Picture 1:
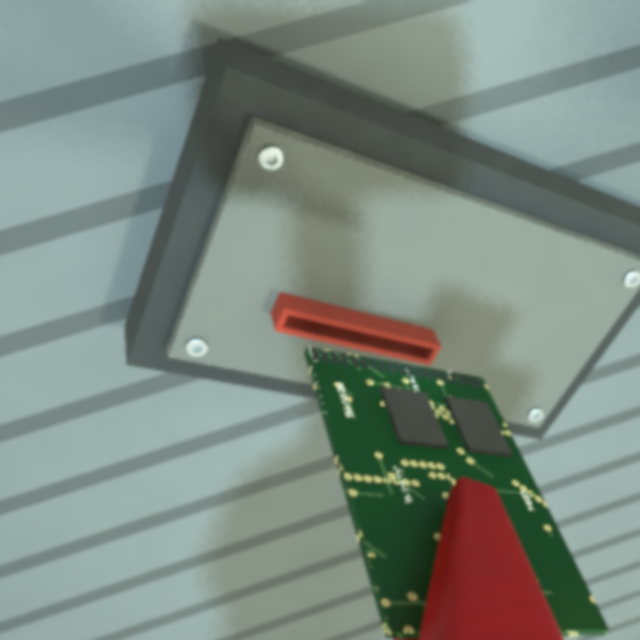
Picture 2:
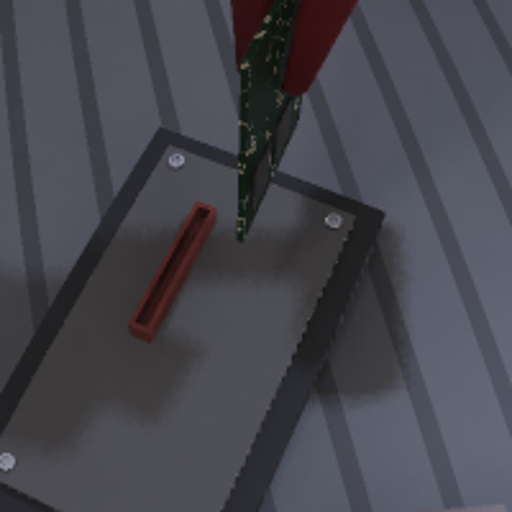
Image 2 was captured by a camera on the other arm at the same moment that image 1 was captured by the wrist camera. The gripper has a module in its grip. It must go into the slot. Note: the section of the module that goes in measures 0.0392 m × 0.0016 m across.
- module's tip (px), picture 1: (398, 365)
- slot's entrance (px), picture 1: (362, 338)
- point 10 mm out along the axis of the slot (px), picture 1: (371, 363)
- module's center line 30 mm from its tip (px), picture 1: (441, 473)
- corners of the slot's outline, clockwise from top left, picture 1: (288, 315), (434, 349), (428, 360), (282, 327)
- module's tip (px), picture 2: (269, 178)
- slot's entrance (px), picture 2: (173, 264)
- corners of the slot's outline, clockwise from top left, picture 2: (198, 206), (210, 210), (146, 327), (134, 322)
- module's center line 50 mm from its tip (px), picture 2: (280, 38)
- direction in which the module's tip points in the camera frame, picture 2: [-0.04, 0.41, 0.91]
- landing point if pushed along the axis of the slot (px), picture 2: (263, 258)
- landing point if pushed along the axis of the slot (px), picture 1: (353, 252)
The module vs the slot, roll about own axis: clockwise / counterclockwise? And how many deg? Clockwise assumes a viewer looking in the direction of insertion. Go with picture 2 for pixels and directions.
counterclockwise, 3°
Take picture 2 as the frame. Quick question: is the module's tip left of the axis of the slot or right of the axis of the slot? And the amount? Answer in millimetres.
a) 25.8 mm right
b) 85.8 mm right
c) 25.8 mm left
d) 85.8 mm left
a
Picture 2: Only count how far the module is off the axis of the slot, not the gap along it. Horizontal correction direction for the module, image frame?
left
